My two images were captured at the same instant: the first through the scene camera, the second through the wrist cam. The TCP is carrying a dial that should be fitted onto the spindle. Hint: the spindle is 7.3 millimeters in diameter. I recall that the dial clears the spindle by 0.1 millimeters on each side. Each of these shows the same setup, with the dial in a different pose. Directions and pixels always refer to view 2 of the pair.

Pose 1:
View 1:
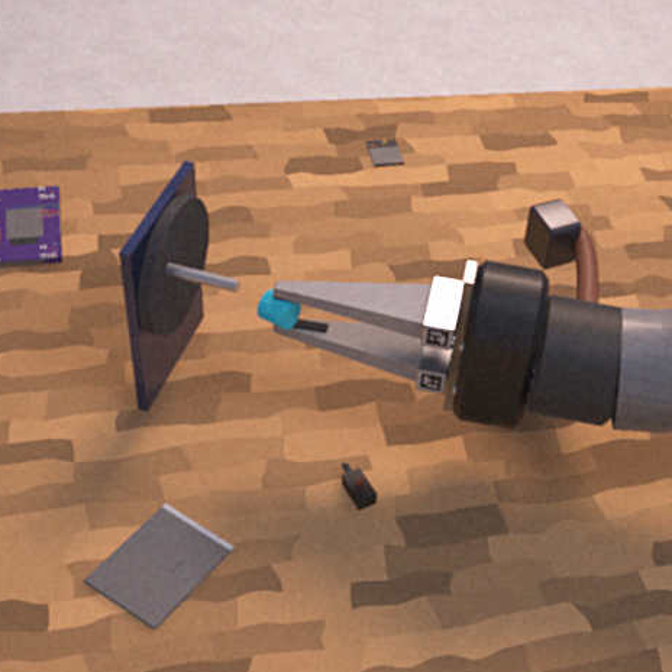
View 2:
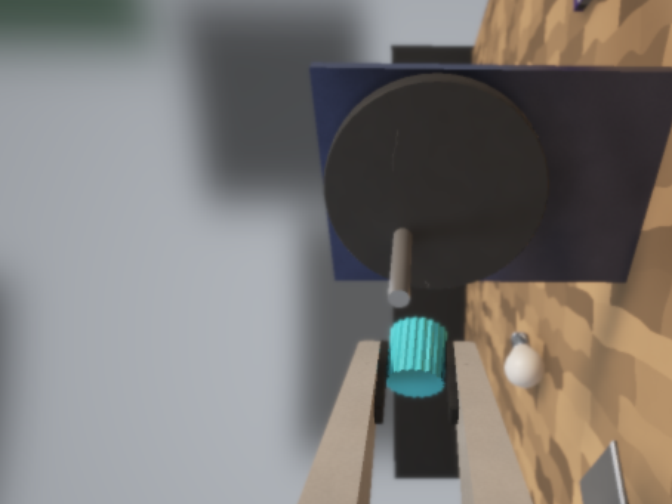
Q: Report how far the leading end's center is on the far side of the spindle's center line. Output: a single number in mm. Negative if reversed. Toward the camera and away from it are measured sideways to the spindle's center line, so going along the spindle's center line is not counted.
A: 0
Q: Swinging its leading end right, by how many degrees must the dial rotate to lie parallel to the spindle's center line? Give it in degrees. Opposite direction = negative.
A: -2
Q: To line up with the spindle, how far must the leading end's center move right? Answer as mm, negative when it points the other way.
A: -7
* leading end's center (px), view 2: [418, 333]
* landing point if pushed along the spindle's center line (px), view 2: [419, 300]

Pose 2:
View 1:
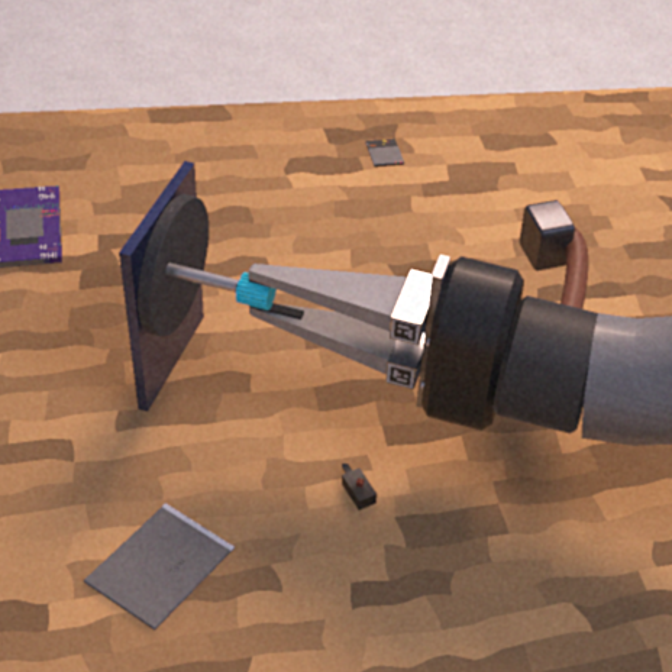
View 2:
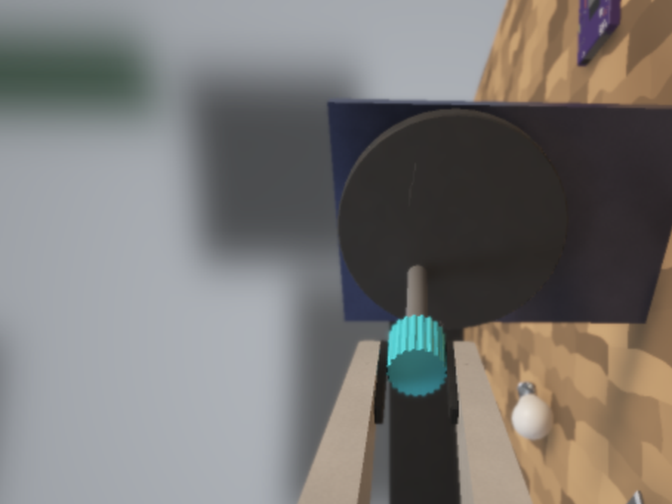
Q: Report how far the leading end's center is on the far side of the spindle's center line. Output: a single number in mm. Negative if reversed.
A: 0
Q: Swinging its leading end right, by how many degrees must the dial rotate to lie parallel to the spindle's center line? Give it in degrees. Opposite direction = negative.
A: 0
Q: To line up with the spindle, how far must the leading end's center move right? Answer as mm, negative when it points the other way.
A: 0
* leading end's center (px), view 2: [417, 338]
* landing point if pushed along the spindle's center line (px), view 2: [417, 334]

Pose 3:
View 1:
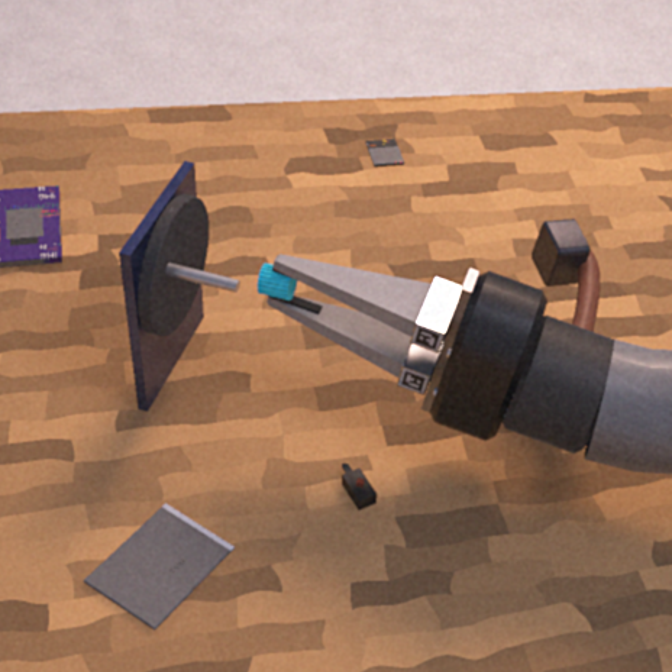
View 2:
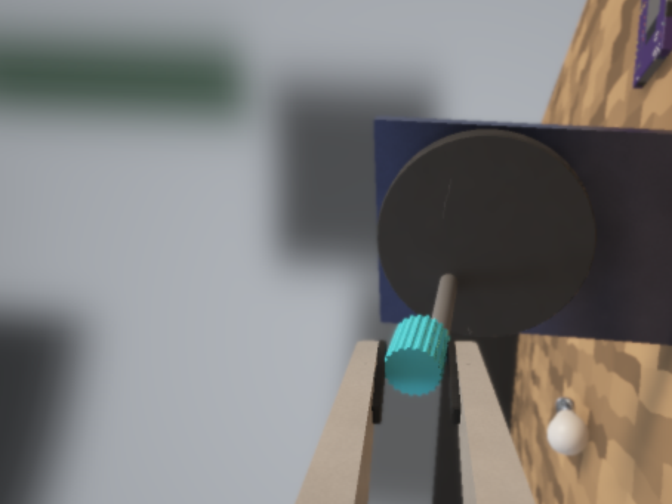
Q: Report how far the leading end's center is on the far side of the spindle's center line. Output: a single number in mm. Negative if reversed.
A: -7
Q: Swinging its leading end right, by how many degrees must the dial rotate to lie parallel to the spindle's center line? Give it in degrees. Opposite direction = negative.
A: -2
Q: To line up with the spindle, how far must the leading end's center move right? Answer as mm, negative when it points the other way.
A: 5
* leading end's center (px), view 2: [422, 338]
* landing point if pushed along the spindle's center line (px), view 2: [427, 319]

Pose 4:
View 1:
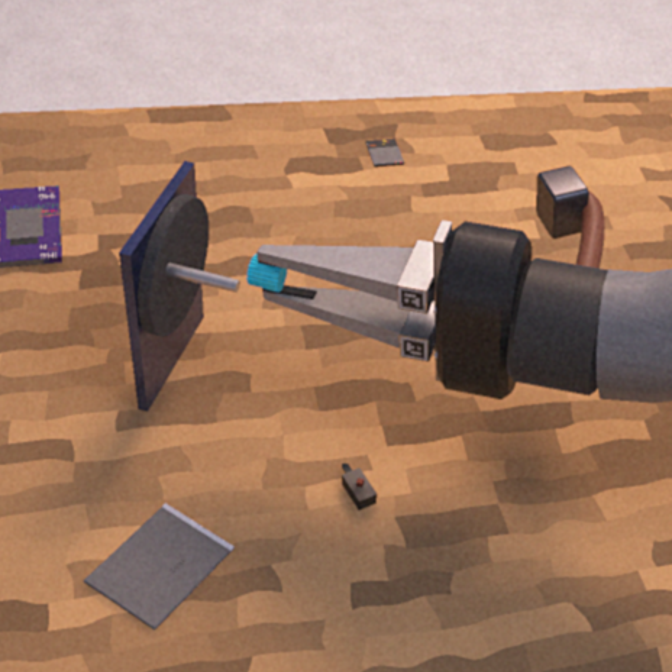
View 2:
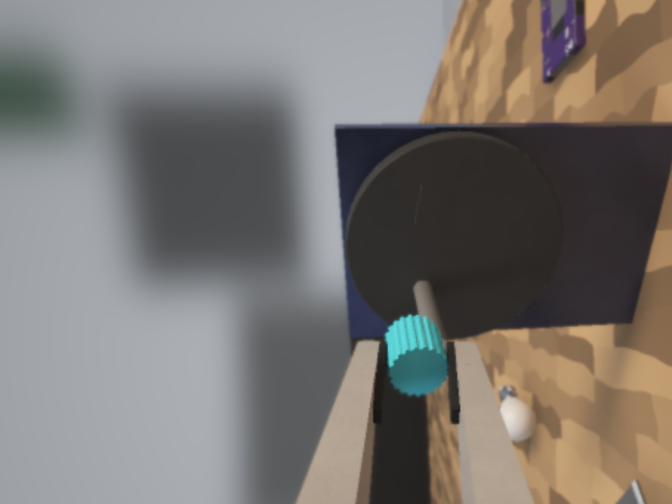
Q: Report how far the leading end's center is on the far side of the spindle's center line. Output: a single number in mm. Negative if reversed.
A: -9
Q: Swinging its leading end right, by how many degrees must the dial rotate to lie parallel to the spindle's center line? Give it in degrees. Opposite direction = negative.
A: 0
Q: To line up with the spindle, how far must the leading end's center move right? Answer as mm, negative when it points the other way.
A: 7
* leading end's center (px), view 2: [413, 338]
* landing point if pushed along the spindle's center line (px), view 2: [411, 328]

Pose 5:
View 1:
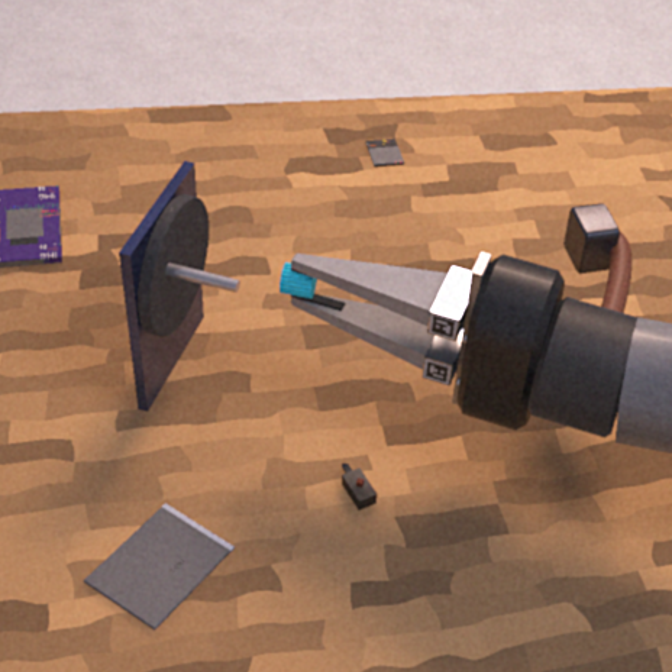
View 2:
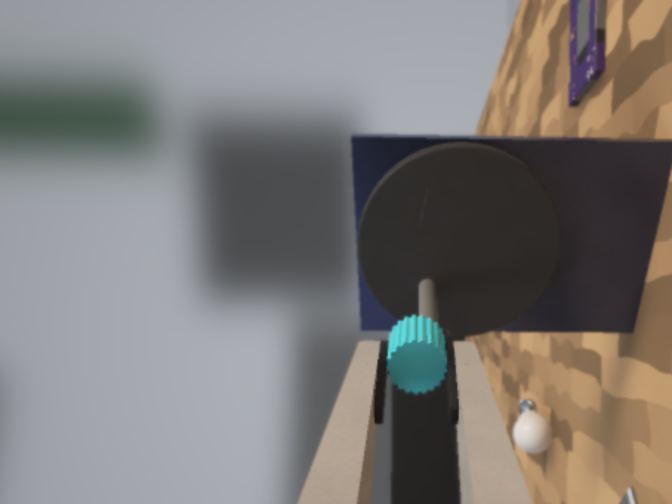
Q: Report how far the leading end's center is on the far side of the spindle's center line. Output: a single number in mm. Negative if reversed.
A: -12
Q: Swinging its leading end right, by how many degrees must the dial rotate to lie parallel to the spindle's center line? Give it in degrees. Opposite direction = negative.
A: 0
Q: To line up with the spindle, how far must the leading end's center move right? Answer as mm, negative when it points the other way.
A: 4
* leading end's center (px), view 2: [417, 340]
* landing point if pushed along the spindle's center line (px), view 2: [417, 307]

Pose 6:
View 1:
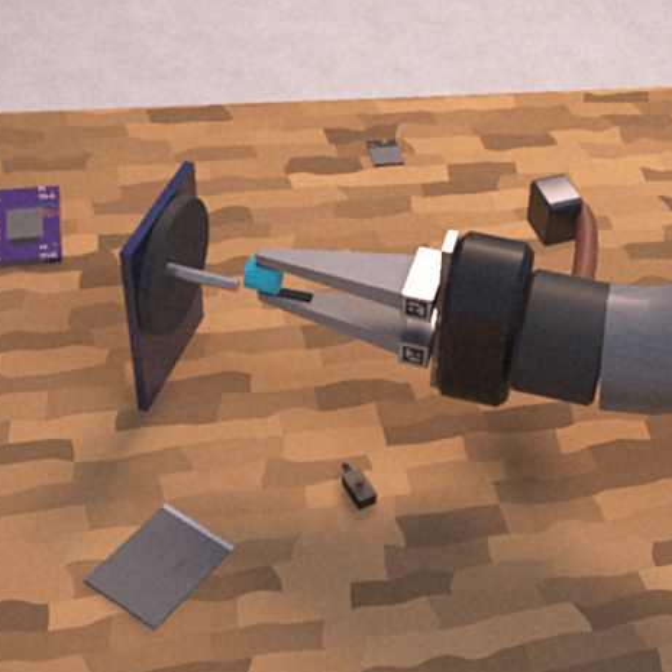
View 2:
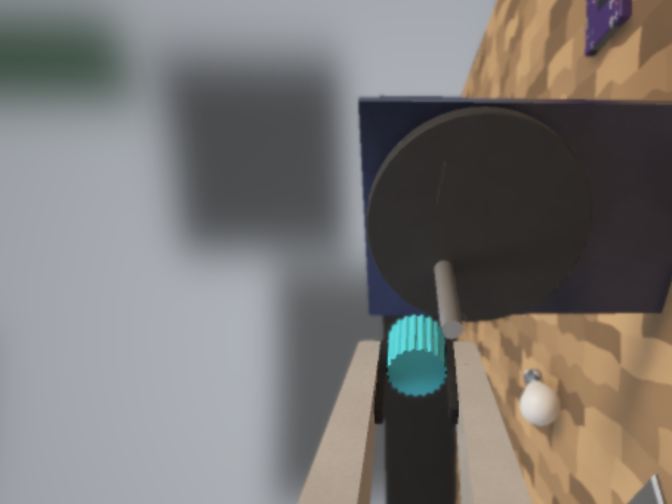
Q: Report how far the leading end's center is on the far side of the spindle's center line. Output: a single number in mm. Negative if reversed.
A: -2
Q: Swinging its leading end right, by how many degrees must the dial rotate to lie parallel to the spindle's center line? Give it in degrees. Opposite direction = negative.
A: -2
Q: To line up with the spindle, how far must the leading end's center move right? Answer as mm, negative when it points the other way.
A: 12
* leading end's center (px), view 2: [417, 338]
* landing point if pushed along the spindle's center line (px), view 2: [416, 327]
